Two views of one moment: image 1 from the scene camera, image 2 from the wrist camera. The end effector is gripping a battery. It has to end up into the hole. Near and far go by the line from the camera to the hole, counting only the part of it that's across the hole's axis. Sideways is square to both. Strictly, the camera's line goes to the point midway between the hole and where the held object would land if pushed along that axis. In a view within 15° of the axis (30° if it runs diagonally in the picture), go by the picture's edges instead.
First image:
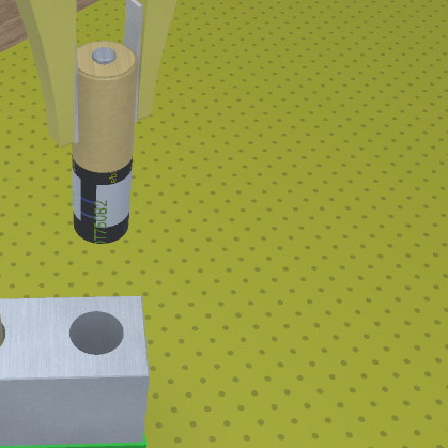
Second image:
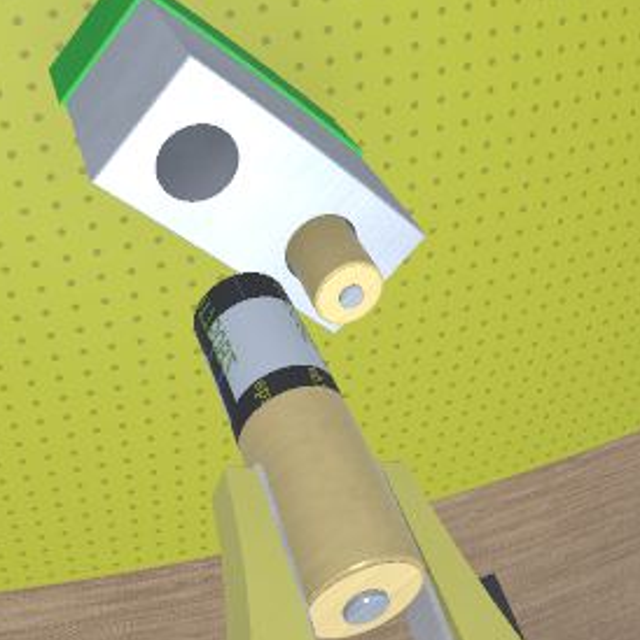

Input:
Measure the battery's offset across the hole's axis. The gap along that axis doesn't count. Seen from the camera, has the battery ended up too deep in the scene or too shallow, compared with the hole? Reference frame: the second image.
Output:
Too deep
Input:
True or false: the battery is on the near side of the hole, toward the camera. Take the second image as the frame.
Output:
False
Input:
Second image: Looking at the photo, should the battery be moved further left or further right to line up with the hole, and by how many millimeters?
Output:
Further right, 4.4 mm
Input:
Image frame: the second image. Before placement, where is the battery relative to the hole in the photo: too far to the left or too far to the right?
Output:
It's too far to the left.
